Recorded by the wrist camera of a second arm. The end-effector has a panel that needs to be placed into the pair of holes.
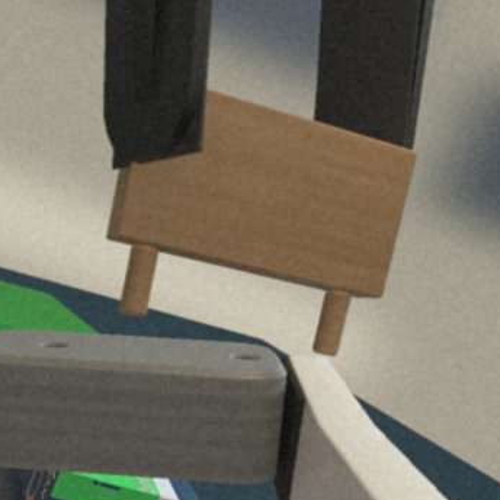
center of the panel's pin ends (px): (231, 335)
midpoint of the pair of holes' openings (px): (148, 350)
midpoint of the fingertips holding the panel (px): (262, 185)
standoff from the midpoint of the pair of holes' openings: 5.4 mm
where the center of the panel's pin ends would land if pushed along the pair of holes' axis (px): (228, 367)
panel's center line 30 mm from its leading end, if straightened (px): (248, 143)
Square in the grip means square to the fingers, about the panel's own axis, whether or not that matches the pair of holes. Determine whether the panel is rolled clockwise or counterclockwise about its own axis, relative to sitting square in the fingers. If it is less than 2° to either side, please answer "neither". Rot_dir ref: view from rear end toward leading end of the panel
clockwise
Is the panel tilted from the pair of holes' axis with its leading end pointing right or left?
left
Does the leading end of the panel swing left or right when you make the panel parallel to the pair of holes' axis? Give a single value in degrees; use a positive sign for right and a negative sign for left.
+8.0
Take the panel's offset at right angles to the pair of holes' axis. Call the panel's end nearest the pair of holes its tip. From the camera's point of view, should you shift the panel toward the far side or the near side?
The far side
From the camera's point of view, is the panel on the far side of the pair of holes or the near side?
The near side
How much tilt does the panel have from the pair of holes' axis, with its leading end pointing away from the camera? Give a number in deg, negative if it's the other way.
-8.9
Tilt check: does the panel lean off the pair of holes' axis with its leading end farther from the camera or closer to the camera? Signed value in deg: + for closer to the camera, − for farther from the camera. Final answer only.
+8.9
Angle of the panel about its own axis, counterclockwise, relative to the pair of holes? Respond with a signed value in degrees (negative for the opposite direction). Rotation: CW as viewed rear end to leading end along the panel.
+17.6
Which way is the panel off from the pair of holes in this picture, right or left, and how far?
Right, 14.1 mm
